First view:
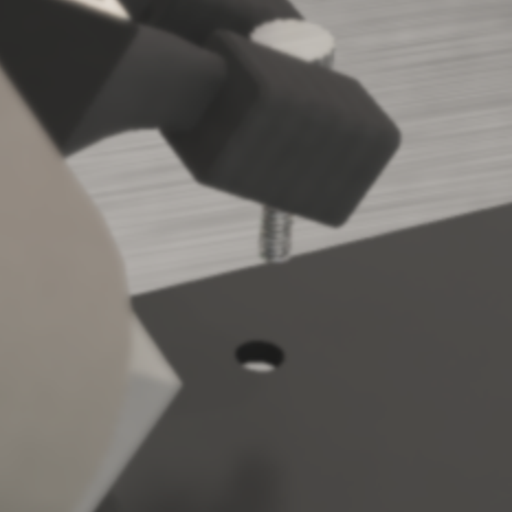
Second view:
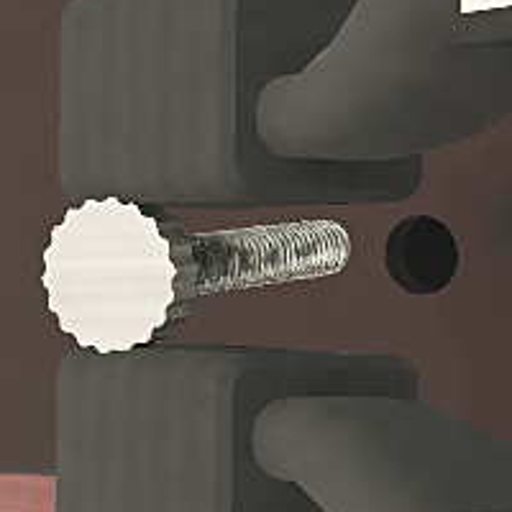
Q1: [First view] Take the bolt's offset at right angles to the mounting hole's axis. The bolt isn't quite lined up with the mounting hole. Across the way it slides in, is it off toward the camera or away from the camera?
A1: toward

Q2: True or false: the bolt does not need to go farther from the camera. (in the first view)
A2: False

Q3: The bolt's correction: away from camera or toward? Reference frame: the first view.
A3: Away from the camera.
